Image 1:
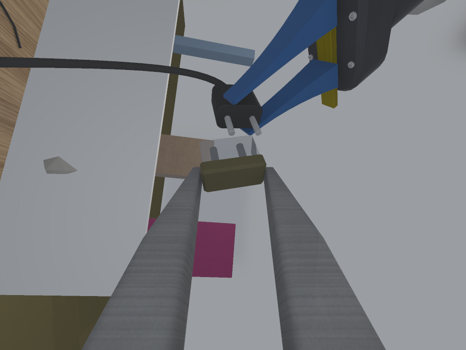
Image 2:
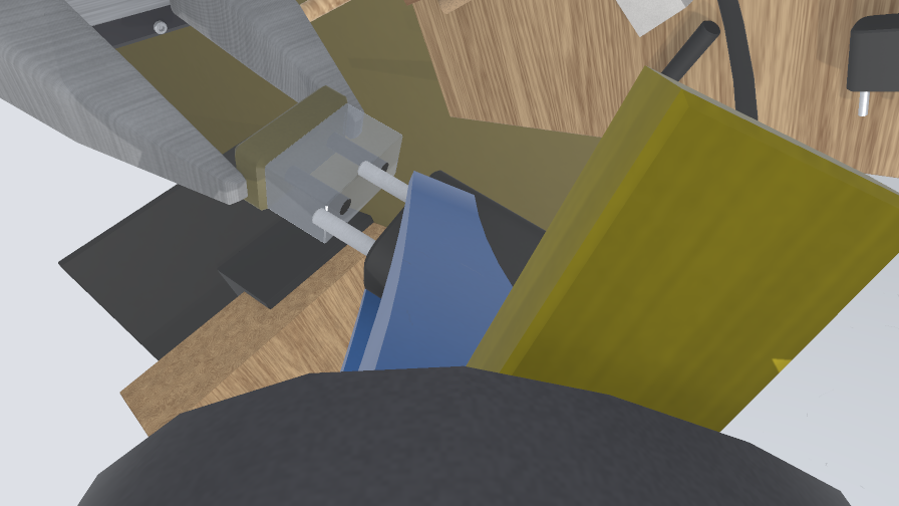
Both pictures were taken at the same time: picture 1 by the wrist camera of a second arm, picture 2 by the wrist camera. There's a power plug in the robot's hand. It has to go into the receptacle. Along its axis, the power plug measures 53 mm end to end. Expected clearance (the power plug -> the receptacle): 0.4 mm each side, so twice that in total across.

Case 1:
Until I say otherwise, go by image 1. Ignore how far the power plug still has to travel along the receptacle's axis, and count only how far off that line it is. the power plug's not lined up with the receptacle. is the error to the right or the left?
to the right
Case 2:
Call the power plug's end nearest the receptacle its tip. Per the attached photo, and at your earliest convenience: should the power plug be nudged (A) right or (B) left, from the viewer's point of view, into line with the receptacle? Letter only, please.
B
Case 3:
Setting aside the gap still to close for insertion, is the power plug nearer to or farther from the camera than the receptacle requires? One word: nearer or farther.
nearer
